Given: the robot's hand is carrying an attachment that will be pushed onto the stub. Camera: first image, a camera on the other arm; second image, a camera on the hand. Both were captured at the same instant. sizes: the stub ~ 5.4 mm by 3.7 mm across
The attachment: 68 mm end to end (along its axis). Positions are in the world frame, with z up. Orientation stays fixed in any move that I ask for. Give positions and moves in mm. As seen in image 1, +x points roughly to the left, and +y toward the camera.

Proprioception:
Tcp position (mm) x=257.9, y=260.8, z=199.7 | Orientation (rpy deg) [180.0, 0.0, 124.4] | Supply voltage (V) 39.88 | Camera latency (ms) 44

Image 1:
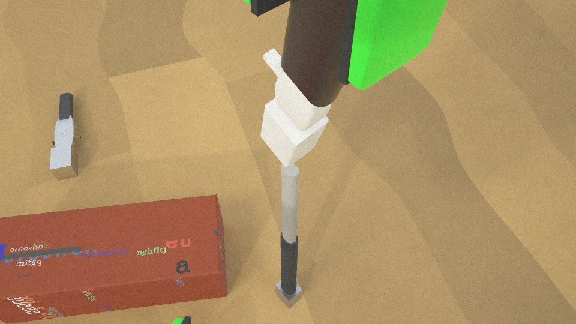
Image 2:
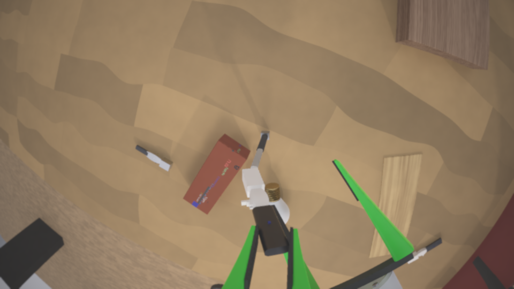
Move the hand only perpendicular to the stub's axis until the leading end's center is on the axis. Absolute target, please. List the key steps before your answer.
Now at x=257.9, y=260.8, z=199.7
Move by x=-0.7, y=1.3, z=0.0
x: 257.9 - 0.7 = 257.2
y: 260.8 + 1.3 = 262.1
z: 199.7 + 0.0 = 199.7
Final answer: x=257.2, y=262.1, z=199.7
